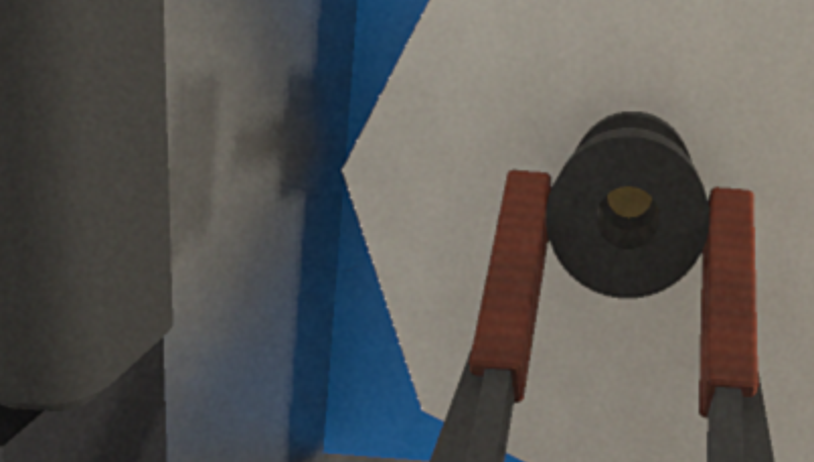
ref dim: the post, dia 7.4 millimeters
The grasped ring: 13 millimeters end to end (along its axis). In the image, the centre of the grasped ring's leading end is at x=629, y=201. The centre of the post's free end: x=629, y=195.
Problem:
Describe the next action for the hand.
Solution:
It's lined up and straight, so slide it straight on.
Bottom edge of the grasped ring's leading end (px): x=629, y=275
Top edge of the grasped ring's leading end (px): x=629, y=127
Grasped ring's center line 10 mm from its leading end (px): x=628, y=214
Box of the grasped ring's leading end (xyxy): [554, 127, 703, 275]
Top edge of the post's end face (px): x=629, y=172
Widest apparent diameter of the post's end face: 45 px
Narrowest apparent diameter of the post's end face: 44 px
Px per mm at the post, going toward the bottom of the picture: 6.0
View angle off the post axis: 9.3°

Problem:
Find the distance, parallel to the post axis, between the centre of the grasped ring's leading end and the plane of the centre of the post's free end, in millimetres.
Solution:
Unclear from nearly end-on: about 0 to 13 mm. A side view would help.
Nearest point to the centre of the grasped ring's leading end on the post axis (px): x=629, y=201
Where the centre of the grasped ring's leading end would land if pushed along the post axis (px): x=629, y=195
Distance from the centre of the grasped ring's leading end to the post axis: 0.1 mm
